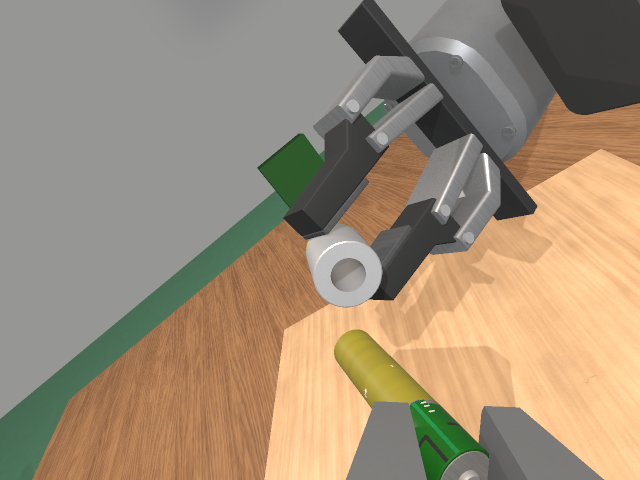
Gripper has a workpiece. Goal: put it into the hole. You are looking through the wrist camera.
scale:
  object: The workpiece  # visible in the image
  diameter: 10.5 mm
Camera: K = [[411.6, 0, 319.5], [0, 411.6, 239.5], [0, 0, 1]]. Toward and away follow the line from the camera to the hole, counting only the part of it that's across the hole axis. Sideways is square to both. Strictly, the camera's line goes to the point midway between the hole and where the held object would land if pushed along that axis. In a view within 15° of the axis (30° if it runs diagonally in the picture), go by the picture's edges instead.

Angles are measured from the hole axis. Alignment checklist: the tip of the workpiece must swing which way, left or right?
right

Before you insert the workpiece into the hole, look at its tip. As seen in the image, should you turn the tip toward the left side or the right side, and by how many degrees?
The right side, 12 degrees

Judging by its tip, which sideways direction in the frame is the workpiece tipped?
Left

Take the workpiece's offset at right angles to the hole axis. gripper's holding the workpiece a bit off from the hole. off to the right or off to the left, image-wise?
to the left

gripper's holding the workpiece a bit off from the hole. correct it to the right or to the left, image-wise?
to the right

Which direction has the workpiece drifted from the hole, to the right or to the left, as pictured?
It has drifted to the left.

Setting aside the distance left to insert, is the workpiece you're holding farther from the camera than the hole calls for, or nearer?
Farther
